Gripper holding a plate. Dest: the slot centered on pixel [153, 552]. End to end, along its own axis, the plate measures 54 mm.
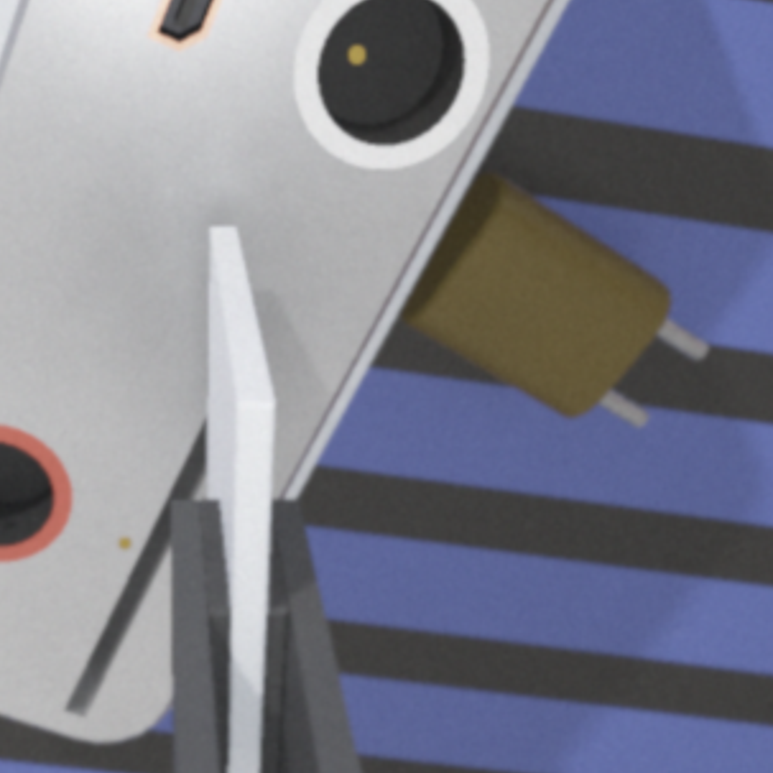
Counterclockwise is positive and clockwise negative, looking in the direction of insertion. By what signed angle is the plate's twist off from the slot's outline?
+23.4°

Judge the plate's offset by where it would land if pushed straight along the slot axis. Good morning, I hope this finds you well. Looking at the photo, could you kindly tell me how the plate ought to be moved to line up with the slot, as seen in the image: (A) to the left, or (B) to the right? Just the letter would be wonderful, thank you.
A

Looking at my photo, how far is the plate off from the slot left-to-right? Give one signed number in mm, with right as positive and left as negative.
+9.9 mm

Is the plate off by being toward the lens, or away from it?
Toward the lens, 17.9 mm.

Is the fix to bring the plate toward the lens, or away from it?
Away from the lens, 17.9 mm.

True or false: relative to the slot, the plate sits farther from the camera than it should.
False
